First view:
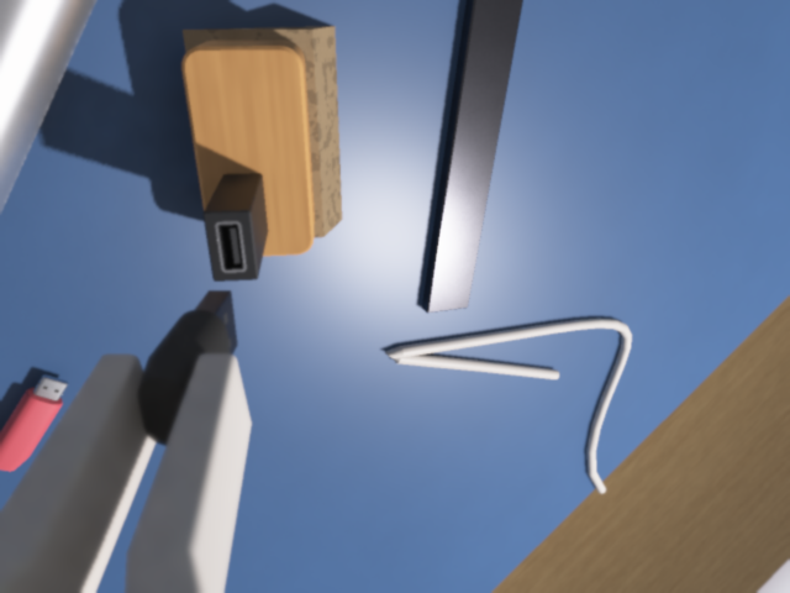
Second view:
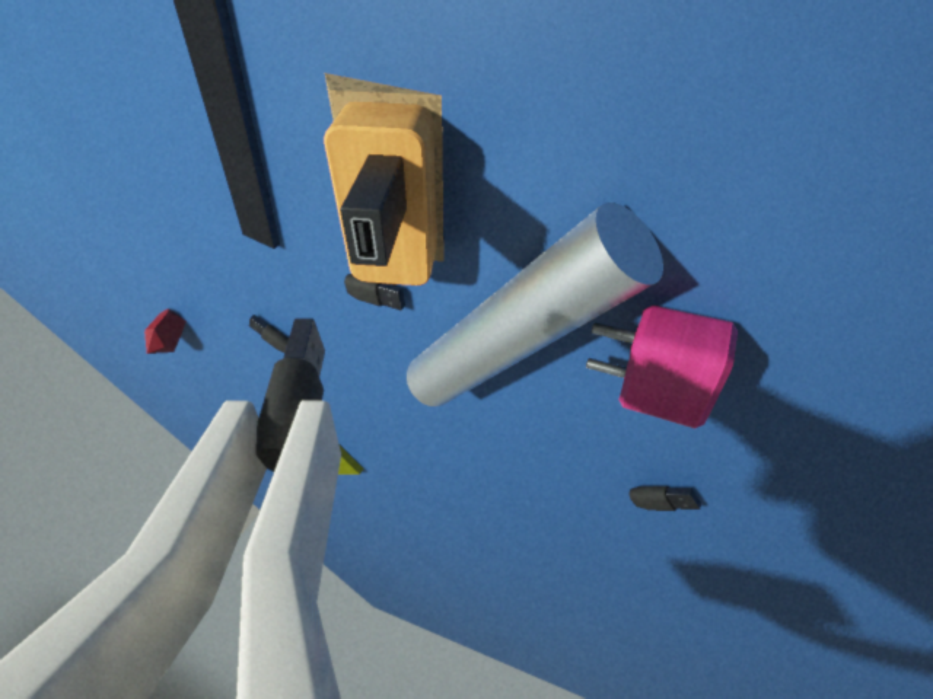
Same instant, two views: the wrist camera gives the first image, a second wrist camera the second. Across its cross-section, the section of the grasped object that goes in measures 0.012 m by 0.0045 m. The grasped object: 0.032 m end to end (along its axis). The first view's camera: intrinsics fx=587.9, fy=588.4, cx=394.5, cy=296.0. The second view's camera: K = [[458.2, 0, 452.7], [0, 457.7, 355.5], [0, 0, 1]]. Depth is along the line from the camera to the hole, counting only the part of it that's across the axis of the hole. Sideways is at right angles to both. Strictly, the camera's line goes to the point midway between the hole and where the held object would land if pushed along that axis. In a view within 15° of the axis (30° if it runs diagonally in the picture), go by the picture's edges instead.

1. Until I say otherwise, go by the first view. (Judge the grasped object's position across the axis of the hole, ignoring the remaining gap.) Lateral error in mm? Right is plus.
3.0 mm

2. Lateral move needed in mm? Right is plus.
-3.0 mm

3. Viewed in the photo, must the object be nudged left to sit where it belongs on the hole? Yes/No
Yes

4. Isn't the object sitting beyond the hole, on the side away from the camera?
No

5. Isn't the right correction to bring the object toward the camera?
No

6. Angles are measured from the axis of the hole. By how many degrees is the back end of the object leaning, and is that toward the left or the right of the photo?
8°, toward the left.

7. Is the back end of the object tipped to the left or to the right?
left

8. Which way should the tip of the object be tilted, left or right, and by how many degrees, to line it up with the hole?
Left, 8 degrees

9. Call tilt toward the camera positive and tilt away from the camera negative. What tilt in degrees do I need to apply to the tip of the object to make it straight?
+2°
